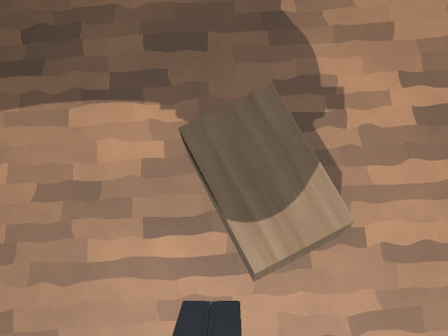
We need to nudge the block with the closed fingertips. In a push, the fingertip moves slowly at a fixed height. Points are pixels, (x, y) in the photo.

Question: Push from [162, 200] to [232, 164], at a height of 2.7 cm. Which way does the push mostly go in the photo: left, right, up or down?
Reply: right

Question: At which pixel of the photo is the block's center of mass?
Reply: [262, 185]

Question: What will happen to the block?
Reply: It slides, and turns clockwise by about 20° (seen from above).
